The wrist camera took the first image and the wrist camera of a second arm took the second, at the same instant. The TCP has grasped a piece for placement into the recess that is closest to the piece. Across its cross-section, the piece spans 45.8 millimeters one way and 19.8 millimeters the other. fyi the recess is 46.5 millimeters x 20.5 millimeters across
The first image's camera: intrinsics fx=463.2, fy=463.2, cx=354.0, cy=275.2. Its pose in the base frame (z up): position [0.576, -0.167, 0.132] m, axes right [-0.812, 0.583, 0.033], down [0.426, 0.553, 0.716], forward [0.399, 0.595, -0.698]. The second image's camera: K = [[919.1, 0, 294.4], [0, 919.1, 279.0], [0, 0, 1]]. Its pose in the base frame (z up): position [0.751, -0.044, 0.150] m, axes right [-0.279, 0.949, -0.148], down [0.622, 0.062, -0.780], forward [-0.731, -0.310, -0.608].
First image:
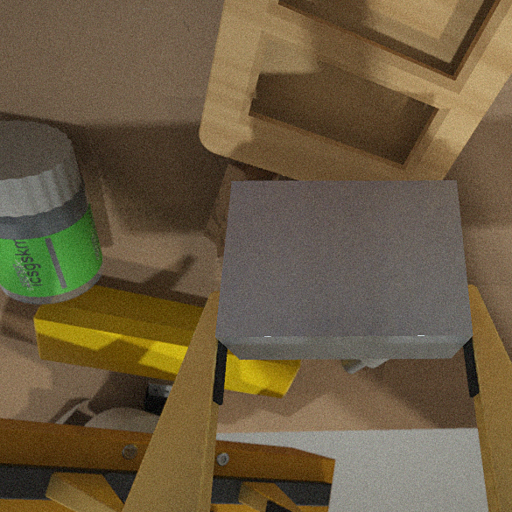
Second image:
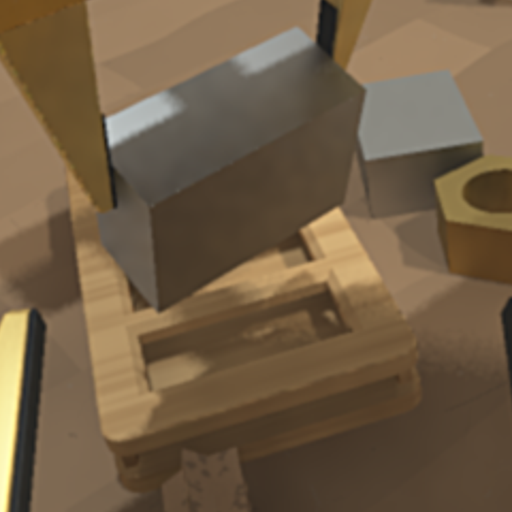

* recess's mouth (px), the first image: (344, 115)
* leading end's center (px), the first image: (345, 205)
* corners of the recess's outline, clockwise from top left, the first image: (267, 42), (440, 112), (405, 174), (247, 119)
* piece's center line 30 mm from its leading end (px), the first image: (345, 336)
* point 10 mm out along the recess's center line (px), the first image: (344, 134)
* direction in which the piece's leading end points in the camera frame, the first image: [-0.01, -0.93, 0.37]
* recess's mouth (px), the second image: (241, 327)
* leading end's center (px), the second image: (226, 223)
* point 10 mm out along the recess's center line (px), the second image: (232, 293)
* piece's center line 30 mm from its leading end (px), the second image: (228, 119)
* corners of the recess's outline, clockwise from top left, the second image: (135, 328), (325, 273), (352, 325), (147, 386)
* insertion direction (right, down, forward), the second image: [0.15, 0.78, 0.61]
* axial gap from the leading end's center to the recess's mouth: 31.4 mm
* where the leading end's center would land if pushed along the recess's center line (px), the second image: (253, 339)
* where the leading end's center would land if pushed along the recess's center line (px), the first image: (342, 134)
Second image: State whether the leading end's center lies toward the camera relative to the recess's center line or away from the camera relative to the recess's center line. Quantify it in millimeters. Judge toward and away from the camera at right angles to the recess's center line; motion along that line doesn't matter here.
toward, 5.1 mm
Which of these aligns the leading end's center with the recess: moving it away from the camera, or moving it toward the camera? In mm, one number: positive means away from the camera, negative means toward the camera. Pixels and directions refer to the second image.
5.1
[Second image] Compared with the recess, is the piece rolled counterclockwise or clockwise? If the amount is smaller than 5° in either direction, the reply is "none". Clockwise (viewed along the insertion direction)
counterclockwise
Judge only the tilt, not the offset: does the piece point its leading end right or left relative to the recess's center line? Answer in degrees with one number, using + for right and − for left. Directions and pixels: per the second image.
-8.7
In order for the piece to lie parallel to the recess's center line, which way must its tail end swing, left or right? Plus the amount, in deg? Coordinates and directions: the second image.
left, 8.7°
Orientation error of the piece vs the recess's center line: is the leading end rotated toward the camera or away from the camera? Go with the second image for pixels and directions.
away
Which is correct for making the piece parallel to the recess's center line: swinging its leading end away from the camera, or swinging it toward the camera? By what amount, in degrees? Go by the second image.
toward, 20.8°
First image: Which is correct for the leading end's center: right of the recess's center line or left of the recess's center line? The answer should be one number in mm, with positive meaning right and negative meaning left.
-0.5
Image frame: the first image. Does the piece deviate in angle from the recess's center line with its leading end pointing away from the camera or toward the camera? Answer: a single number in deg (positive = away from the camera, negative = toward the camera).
-22.4
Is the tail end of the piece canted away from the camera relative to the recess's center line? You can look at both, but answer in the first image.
yes
